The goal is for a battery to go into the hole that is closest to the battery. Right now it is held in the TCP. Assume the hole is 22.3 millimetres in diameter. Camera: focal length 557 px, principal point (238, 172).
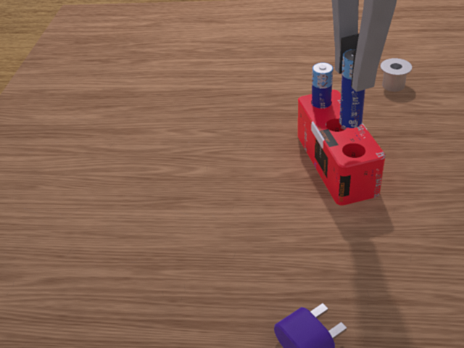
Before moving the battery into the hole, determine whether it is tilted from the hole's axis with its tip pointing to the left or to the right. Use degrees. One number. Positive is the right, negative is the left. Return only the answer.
1

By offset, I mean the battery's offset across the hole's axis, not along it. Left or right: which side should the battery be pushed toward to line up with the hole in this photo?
right

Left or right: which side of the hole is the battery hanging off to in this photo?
left

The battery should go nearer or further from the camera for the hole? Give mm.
Nearer, 3.7 mm.

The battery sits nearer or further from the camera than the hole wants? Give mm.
Further, 3.7 mm.

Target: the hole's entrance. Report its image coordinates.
(353, 150)

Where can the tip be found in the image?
(350, 121)

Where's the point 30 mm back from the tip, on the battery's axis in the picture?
(352, 94)

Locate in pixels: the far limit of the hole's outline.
(354, 143)

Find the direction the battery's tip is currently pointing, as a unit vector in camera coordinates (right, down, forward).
[0.07, 0.74, 0.66]

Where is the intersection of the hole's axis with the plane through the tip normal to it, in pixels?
(356, 124)

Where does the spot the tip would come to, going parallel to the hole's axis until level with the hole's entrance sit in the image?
(348, 147)

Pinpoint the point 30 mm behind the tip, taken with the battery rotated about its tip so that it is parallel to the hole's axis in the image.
(353, 94)
